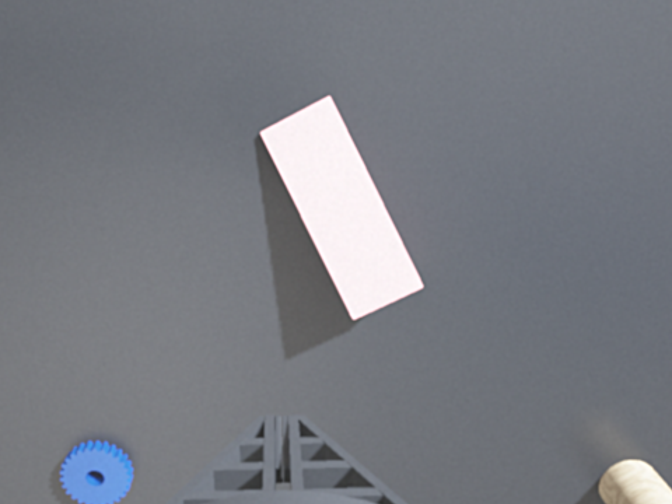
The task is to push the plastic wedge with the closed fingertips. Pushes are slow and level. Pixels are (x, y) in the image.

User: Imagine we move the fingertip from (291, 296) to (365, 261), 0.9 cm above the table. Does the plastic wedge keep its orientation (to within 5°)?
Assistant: No.

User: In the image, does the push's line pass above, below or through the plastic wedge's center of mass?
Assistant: Below it
